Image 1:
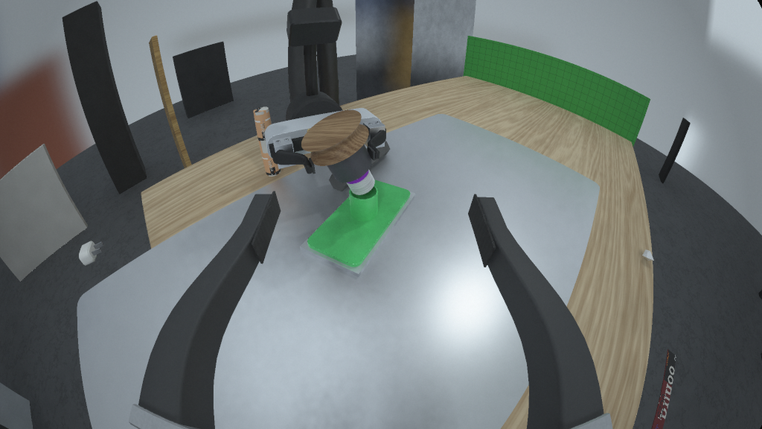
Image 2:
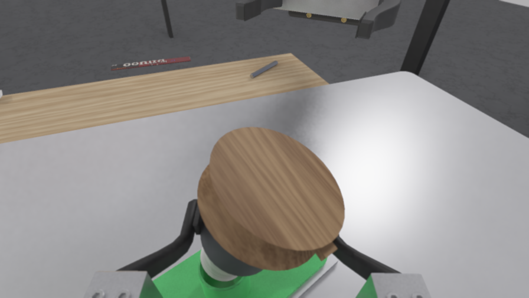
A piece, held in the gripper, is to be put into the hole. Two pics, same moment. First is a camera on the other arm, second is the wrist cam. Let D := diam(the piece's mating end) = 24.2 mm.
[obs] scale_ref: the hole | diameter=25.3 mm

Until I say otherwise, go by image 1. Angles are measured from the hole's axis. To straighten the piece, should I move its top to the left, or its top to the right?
Top to the right
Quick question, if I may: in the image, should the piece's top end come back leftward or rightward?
It should come back 22.1° rightward.
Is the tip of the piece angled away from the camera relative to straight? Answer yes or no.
yes
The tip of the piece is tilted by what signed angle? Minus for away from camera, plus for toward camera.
-7.8°
